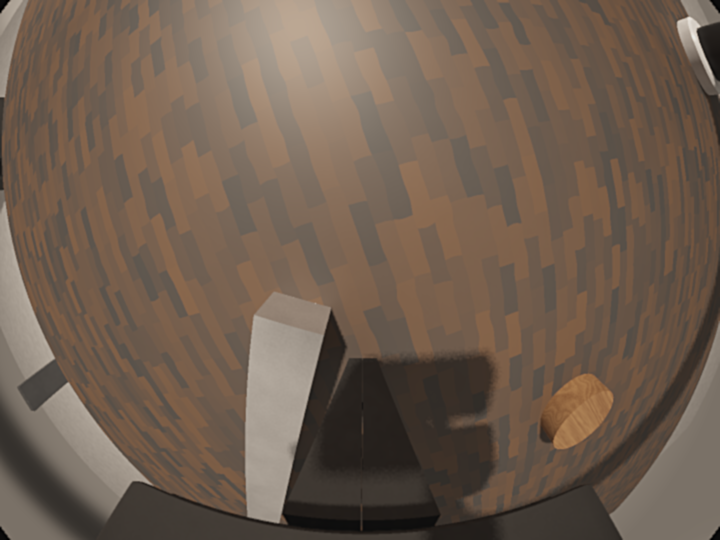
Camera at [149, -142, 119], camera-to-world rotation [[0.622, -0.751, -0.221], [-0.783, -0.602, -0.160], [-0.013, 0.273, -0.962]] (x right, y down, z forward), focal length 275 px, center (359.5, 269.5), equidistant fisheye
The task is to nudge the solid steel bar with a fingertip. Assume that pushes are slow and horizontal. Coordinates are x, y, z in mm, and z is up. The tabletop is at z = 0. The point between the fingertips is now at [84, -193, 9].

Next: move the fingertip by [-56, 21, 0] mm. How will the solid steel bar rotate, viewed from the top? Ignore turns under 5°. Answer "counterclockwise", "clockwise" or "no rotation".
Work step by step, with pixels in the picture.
The push goes from [362, 370] to [271, 407].
In the picture, it goes mostly left.
The center of mass is at [271, 459]. Projected to the push's height, it's at [273, 454].
The push's line passes above the center of mass.
Pushing left, above the center of mass, turns it counterclockwise.
Answer: counterclockwise
